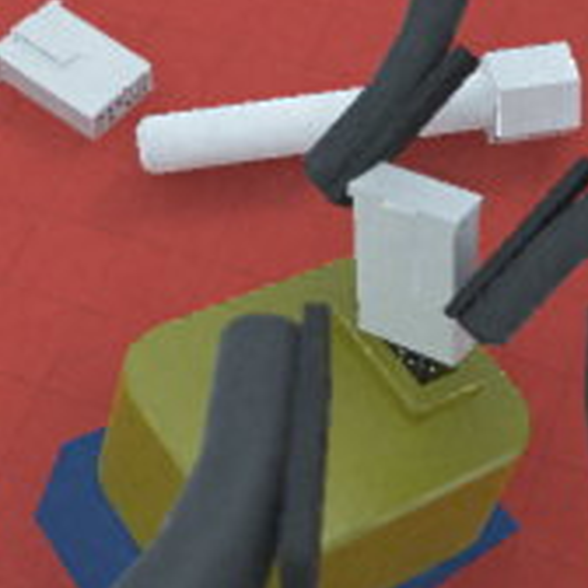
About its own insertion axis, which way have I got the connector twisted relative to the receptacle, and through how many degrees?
Counterclockwise, through 18 degrees.

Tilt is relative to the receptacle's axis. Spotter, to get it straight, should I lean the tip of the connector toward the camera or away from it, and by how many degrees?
Away from the camera, 4°

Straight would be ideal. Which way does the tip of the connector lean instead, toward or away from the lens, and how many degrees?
Toward the lens, 4°

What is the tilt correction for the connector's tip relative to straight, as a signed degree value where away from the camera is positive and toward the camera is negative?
+4°

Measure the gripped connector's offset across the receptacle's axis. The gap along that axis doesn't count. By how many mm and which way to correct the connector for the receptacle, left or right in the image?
2 mm left

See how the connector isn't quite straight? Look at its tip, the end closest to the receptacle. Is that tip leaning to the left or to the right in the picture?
Right

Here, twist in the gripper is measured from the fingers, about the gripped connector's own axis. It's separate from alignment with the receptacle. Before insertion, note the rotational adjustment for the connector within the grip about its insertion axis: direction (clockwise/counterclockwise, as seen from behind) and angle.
Clockwise, 7°

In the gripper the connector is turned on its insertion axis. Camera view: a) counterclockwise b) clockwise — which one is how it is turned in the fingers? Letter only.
a

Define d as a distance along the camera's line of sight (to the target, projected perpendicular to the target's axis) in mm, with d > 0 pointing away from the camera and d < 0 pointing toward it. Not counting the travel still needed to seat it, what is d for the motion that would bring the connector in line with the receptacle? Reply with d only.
2
